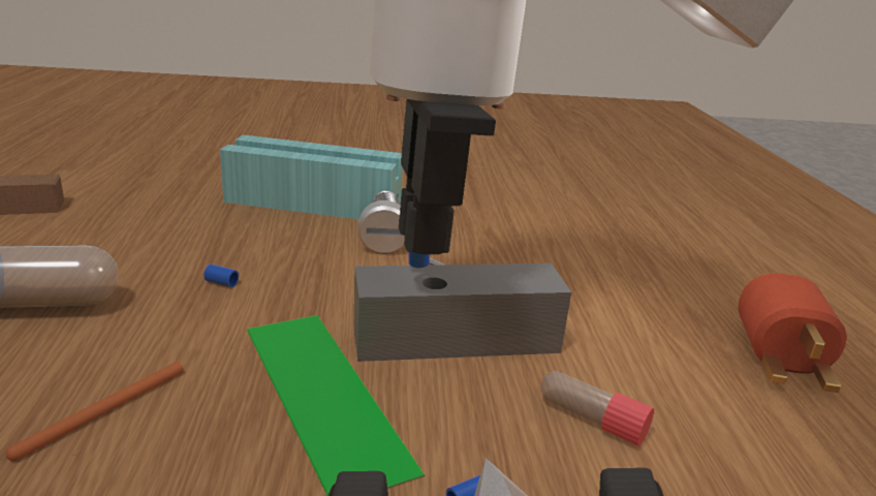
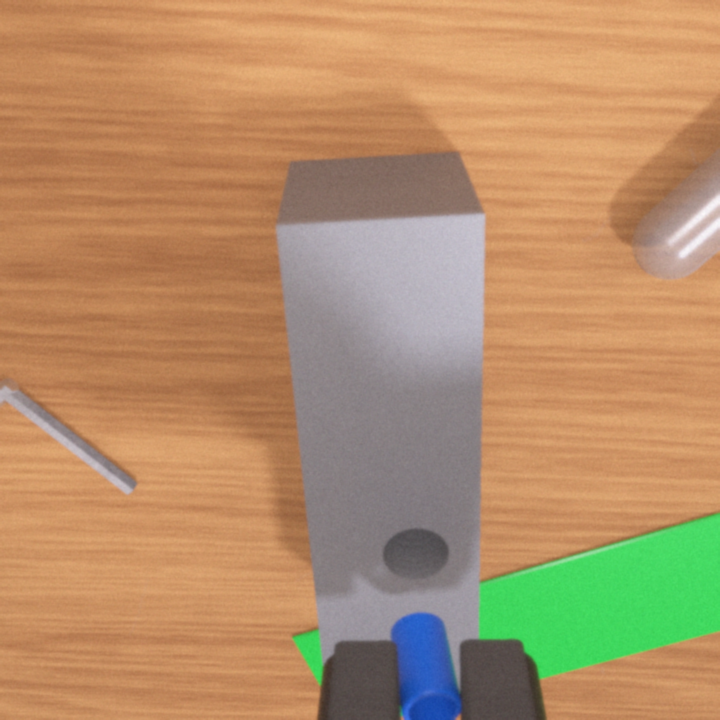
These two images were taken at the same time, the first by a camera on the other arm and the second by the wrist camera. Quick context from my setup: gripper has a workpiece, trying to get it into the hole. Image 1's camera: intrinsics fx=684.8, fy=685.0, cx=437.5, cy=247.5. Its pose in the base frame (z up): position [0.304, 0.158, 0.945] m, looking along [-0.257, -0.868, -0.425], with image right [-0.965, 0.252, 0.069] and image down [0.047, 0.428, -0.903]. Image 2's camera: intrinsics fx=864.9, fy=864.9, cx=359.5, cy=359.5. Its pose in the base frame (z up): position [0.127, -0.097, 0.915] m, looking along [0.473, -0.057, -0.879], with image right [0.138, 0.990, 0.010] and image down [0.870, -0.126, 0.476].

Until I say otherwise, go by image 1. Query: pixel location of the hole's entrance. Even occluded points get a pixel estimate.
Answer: (434, 283)

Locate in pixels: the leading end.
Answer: (419, 262)

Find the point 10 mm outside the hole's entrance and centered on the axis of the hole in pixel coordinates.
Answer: (436, 263)

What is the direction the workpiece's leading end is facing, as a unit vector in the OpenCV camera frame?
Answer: [-0.02, 0.86, 0.50]

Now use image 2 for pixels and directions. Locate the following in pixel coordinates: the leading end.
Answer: (417, 631)

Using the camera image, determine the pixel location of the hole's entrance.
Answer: (415, 554)

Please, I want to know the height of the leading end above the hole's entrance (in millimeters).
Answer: 10 mm

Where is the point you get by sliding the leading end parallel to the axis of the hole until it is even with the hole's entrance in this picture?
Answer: (413, 587)

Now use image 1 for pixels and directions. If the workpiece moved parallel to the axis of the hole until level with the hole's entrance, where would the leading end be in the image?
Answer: (417, 283)

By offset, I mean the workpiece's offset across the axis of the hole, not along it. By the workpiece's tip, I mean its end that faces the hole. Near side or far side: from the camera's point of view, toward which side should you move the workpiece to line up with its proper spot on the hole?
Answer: Far side

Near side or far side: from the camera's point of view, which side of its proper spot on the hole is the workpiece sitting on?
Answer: Near side

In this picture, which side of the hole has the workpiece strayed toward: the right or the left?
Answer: It has strayed toward the left.

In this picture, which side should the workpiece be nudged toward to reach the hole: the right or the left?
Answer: It should be nudged toward the right.

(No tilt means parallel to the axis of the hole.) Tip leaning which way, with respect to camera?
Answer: Away from the camera.

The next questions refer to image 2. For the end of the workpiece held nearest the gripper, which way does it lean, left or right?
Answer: right
